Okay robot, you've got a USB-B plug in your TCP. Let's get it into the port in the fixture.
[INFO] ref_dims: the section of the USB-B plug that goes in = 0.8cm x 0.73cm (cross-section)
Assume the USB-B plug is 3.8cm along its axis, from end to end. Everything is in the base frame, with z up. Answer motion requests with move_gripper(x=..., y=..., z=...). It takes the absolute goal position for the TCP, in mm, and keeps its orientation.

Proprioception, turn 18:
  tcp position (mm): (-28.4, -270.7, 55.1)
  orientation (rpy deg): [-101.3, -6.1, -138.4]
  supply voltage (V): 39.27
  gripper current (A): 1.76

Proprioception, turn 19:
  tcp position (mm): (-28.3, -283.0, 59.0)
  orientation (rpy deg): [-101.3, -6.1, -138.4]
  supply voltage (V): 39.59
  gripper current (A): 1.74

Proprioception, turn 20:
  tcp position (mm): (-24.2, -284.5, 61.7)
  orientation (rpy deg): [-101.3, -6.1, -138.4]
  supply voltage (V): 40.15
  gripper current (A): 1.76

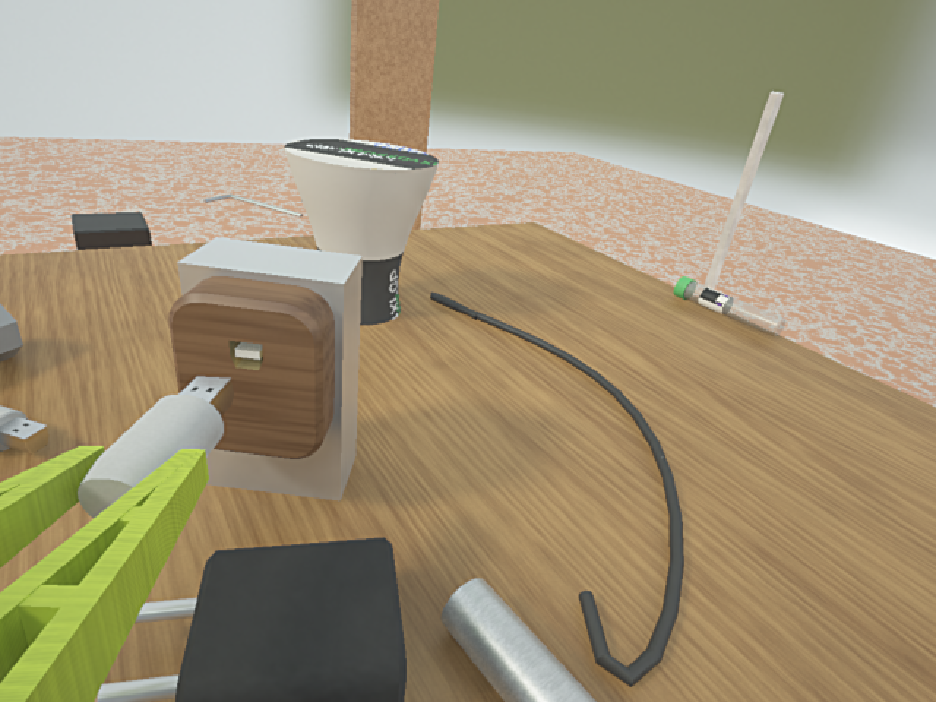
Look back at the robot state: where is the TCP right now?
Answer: (-24.2, -284.5, 61.7)
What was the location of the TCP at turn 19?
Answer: (-28.3, -283.0, 59.0)
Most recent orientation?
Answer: [-101.3, -6.1, -138.4]
